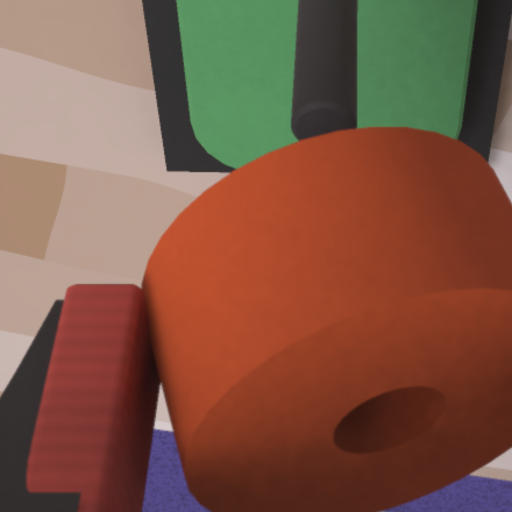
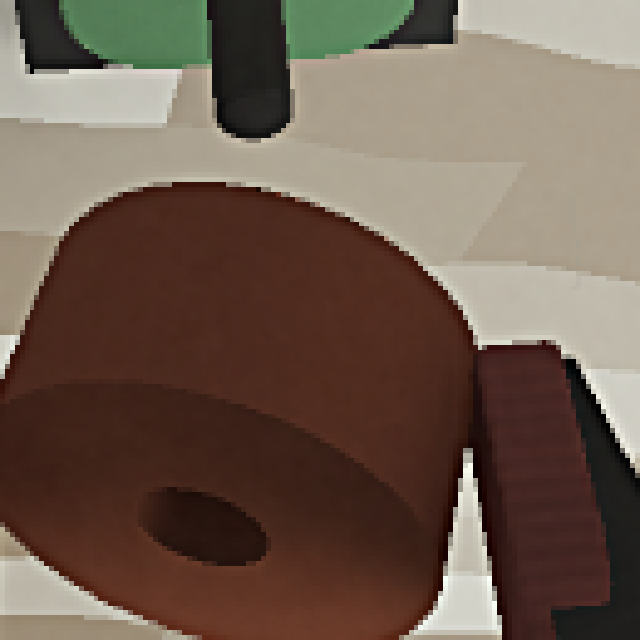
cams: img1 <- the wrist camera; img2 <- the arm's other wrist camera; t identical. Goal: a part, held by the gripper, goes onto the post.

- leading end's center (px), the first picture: [328, 261]
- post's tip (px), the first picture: [323, 129]
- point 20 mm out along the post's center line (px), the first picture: [318, 282]
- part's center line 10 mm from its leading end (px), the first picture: [363, 351]
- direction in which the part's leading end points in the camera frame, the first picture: [-0.31, -0.74, 0.60]
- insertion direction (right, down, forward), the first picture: [0.00, -0.74, 0.67]
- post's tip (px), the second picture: [254, 118]
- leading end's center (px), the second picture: [261, 327]
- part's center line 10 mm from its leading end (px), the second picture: [227, 441]
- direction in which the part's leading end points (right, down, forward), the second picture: [0.25, -0.63, 0.73]
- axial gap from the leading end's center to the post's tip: 19.1 mm
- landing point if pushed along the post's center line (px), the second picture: [245, 132]
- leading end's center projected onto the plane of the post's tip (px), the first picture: [331, 116]
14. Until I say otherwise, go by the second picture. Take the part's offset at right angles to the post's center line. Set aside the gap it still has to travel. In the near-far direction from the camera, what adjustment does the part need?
Move it nearer the camera.
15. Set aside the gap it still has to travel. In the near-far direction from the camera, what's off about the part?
It's too far from the camera.
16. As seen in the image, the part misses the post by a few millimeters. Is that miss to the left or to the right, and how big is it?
To the left, 0.8 mm
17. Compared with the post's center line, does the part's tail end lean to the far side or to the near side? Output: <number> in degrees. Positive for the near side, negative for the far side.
3.1
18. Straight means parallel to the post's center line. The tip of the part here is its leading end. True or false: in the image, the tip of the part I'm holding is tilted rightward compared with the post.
True
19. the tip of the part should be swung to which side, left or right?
left
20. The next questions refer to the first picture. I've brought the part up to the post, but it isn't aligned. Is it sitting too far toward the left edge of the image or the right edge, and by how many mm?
The right edge, 0.8 mm
